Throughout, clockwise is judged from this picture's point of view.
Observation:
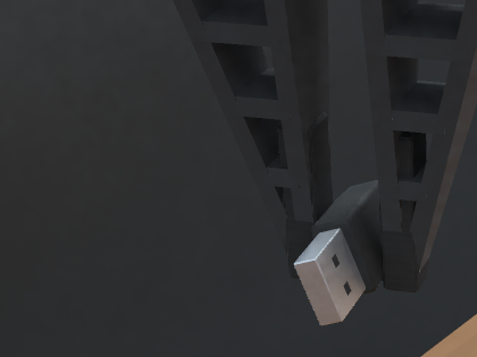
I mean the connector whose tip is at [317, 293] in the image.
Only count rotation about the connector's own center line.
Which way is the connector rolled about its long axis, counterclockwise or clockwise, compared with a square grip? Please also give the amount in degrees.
counterclockwise, 20°

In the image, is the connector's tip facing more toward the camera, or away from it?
toward
